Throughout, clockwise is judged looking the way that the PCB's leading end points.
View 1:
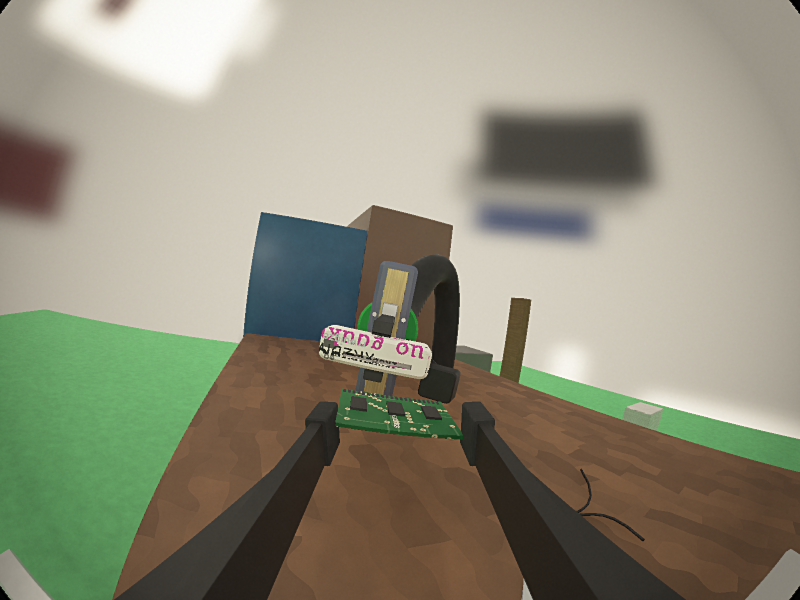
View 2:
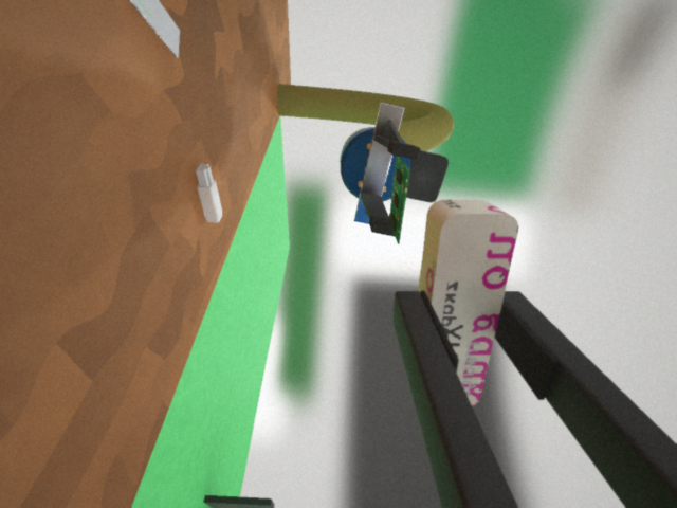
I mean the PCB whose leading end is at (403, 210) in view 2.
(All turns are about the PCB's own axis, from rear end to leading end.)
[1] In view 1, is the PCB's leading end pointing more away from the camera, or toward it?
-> away
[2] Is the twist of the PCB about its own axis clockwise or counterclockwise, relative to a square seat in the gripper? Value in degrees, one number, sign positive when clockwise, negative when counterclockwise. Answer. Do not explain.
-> 10
